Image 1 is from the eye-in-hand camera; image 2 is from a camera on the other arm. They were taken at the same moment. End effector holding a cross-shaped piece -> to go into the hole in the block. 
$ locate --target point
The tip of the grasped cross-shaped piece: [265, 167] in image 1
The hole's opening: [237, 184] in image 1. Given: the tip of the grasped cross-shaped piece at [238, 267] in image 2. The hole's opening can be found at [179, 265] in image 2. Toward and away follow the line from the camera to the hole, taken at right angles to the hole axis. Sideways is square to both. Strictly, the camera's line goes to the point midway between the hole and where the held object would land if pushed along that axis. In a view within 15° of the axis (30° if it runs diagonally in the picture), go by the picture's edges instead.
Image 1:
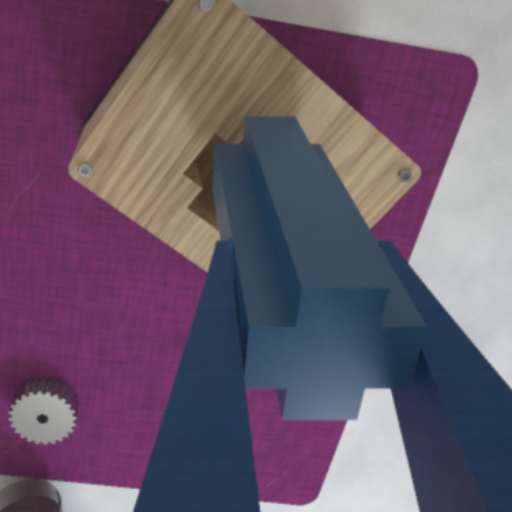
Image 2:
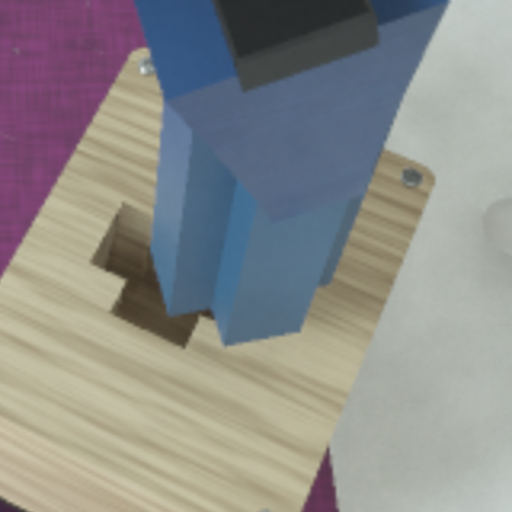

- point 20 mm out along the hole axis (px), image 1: [245, 202]
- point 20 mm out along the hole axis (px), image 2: [195, 223]
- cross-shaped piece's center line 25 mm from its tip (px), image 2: [251, 210]
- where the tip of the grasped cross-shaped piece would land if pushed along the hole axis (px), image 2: [228, 288]
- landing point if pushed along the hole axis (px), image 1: [259, 158]
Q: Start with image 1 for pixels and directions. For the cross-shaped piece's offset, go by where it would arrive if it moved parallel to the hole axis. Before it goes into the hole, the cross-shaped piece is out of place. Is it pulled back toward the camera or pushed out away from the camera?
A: Pulled back
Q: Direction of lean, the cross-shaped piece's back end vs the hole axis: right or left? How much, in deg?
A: left, 4°
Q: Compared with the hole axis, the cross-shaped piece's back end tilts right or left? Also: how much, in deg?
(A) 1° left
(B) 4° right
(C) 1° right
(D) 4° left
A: D
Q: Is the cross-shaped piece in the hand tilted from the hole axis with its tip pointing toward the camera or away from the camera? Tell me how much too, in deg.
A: toward, 5°
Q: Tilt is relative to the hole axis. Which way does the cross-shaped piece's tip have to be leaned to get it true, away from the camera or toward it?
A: Away
